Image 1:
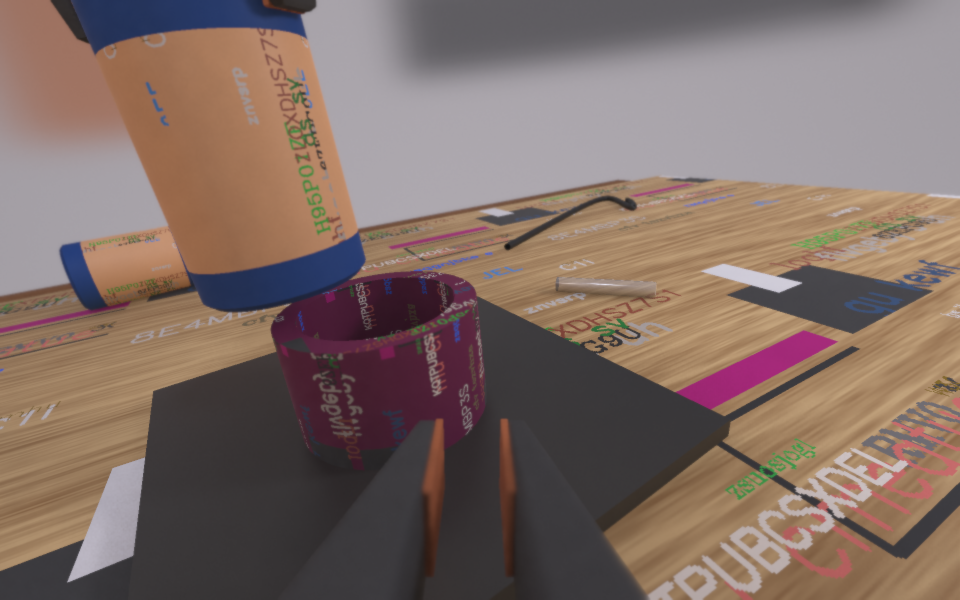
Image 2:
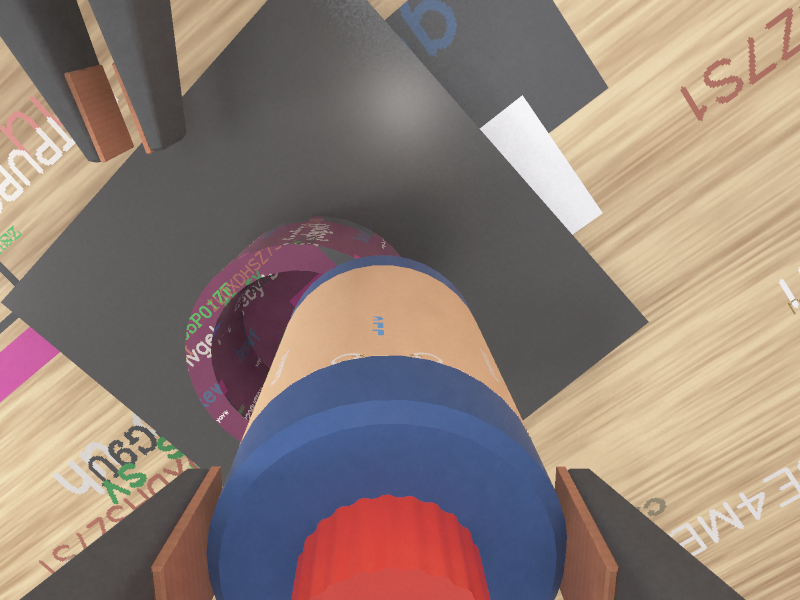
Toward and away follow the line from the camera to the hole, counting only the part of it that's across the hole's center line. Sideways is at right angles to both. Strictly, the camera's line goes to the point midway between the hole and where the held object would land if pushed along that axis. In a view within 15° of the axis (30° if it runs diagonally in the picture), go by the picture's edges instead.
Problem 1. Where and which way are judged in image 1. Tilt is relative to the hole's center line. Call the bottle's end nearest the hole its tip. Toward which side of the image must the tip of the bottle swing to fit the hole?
Left

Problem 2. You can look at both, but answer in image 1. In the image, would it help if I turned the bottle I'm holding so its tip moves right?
No

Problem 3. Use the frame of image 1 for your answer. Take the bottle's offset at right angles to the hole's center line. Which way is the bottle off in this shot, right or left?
It's off to the left.

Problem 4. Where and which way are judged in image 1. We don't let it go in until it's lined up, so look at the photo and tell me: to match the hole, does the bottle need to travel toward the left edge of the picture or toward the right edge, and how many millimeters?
Toward the right edge, 23.4 mm

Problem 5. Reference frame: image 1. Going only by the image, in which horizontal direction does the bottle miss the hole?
Leftward
